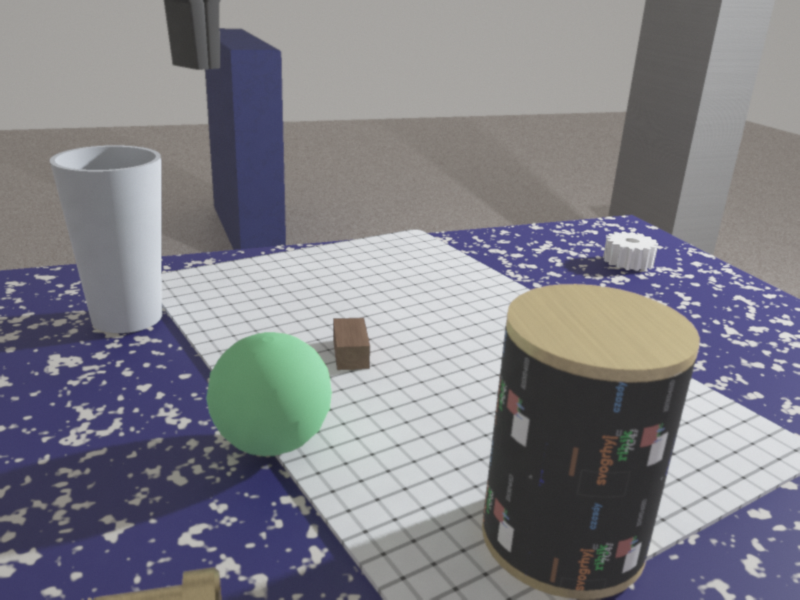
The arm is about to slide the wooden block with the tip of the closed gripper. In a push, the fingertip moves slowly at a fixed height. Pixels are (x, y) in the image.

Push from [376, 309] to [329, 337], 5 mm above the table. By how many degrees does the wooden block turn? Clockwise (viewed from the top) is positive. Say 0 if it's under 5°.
-34
